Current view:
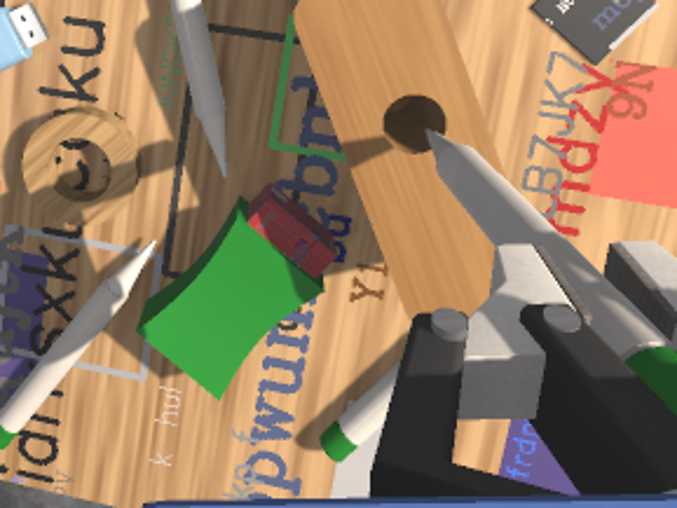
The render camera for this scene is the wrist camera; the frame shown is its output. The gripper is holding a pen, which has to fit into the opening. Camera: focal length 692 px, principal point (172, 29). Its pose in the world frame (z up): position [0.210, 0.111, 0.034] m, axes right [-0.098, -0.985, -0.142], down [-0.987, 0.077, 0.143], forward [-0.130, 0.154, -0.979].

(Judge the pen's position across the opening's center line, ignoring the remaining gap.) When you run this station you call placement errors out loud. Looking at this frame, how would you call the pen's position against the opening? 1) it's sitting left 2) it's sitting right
2

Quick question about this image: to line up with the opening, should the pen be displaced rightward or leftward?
It should be displaced leftward.

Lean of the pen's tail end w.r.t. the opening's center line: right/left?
right

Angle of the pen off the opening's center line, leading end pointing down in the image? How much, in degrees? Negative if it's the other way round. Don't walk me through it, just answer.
-4

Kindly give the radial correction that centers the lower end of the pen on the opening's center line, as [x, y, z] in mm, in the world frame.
[1.8, 3.1, 0.0]

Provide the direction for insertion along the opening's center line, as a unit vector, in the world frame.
[0.00, 0.00, -1.00]

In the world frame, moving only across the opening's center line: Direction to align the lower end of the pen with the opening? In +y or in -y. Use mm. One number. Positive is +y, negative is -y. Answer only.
3.1

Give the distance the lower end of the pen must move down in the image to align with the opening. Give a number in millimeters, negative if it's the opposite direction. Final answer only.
-1.5

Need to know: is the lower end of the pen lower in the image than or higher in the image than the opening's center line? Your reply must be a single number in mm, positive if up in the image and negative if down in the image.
-1.5
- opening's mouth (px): (414, 124)
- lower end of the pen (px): (427, 130)
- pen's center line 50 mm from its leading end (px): (505, 217)
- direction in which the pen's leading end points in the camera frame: [0.04, -0.21, 0.98]
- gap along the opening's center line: 0.4 mm
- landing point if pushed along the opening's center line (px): (426, 130)
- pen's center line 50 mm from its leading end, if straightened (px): (481, 201)
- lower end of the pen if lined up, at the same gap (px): (414, 124)
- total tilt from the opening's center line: 7°
